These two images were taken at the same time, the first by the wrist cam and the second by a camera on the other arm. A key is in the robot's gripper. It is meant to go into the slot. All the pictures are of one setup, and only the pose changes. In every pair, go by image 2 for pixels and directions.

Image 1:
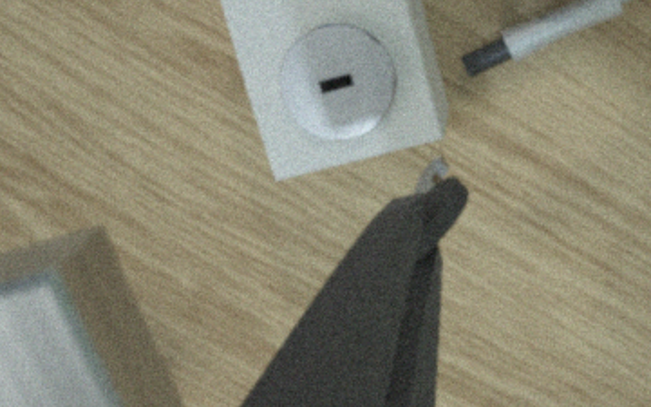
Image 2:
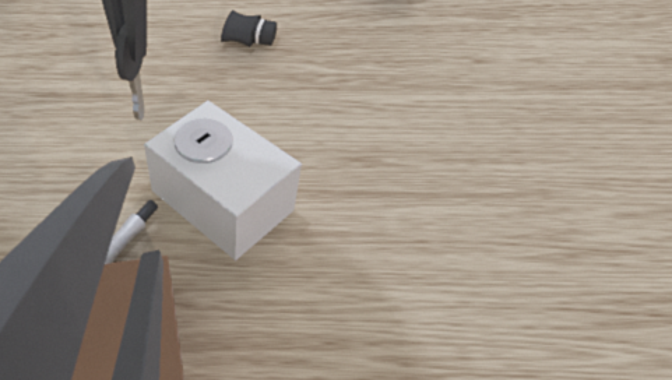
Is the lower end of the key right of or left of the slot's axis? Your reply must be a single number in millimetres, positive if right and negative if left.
-30.4

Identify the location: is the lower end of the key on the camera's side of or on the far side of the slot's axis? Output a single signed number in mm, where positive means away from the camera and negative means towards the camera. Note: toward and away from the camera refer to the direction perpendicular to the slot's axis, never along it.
+6.5

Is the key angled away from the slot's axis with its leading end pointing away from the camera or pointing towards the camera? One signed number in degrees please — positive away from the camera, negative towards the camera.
-4

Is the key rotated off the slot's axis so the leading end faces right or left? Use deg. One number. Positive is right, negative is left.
-1
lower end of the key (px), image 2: x=139, y=118
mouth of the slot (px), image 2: x=203, y=138

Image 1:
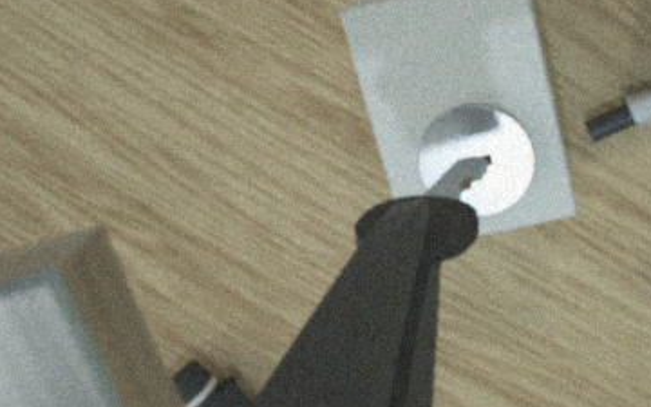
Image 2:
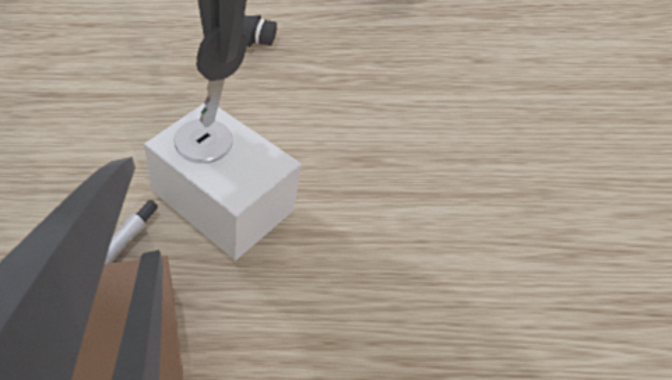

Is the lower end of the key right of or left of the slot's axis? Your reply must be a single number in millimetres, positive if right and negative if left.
+1.3

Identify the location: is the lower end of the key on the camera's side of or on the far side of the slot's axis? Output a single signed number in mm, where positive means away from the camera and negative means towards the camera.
-4.8

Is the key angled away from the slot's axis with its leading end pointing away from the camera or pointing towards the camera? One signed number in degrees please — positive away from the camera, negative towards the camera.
-10

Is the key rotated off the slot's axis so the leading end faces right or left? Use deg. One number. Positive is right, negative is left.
-13
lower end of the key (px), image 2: x=205, y=126
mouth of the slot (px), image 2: x=203, y=138

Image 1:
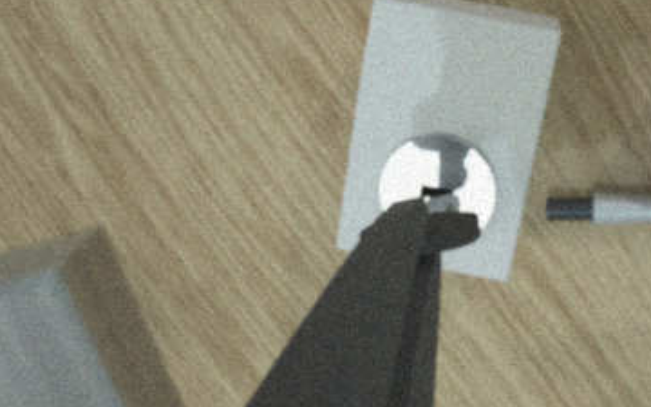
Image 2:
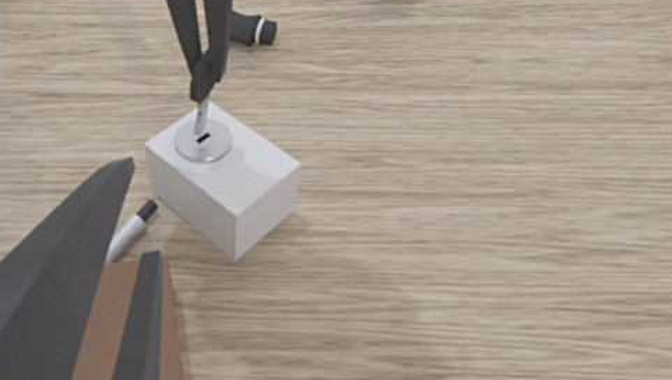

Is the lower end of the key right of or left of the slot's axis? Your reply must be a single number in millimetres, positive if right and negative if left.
-2.1

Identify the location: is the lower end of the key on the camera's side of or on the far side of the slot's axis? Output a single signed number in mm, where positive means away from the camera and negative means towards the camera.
-2.7

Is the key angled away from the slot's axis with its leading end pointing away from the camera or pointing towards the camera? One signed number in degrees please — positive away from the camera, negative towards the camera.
+2

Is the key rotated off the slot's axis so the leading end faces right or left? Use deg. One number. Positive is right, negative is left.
-7
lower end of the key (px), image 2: x=198, y=134
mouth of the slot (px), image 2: x=203, y=138

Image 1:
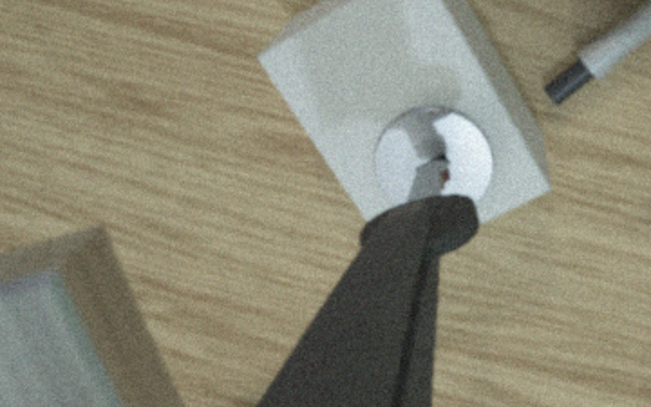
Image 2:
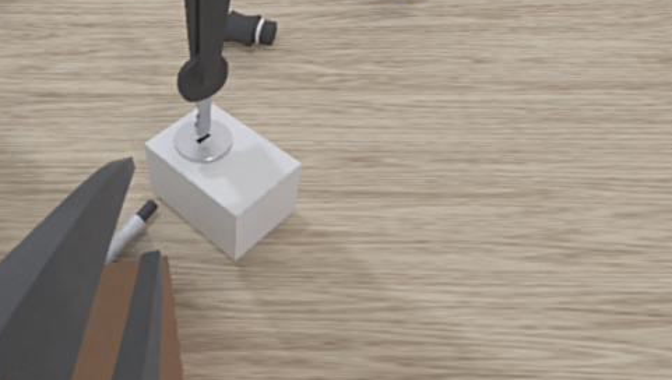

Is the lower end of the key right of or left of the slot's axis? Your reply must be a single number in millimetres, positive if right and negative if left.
-0.6

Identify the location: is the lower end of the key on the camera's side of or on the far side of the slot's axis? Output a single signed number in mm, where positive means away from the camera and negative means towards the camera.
-2.0

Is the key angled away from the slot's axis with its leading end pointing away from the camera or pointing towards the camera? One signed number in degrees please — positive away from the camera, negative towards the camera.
+4

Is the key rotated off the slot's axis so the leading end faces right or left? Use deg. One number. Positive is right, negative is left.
-3
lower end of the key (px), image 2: x=201, y=134
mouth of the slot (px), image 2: x=203, y=138

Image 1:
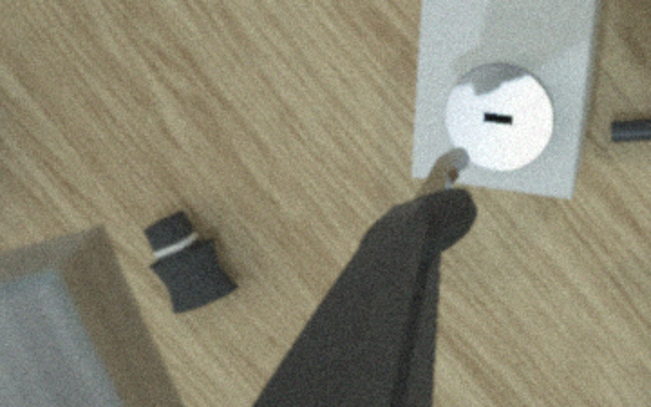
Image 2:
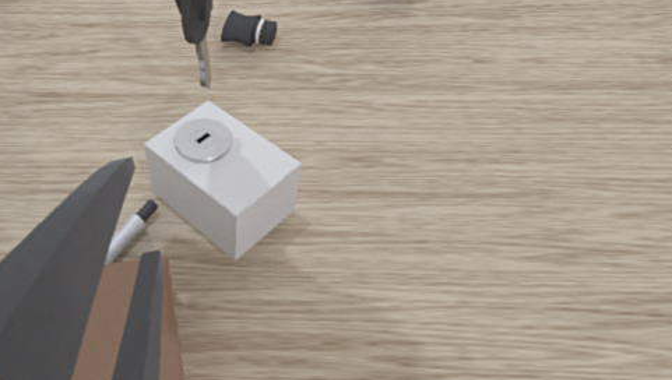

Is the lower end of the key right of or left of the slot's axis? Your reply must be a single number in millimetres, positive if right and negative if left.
+2.6

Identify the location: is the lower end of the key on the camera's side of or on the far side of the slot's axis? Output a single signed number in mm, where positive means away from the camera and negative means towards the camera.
+4.0

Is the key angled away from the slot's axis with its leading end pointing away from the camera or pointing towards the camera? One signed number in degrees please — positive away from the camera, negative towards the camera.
-4

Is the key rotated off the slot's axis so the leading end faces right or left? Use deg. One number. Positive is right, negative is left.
+4
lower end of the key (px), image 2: x=206, y=87
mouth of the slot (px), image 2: x=203, y=138

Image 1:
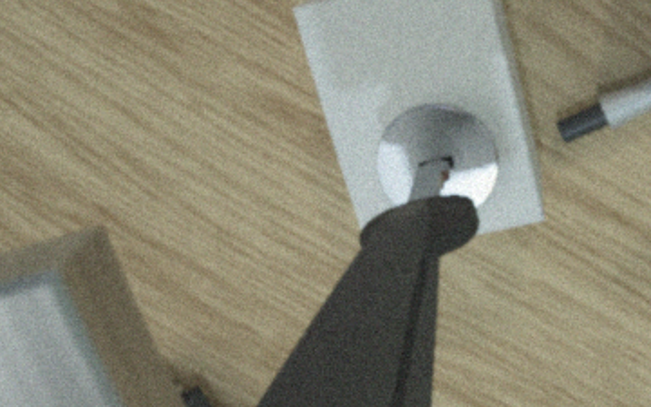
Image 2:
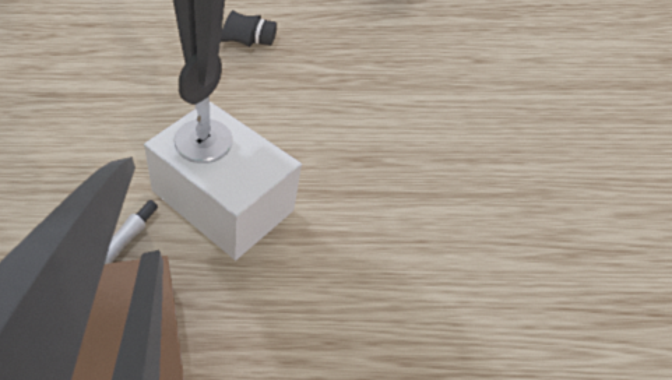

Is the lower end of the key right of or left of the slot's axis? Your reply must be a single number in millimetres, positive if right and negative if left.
0.0

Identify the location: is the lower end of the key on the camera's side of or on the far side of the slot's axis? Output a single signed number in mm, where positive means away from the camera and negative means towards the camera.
0.0

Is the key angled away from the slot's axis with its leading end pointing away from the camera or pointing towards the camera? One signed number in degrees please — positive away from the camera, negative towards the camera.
0

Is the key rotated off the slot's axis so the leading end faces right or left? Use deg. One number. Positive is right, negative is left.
0
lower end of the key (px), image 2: x=203, y=137
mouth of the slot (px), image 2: x=203, y=138
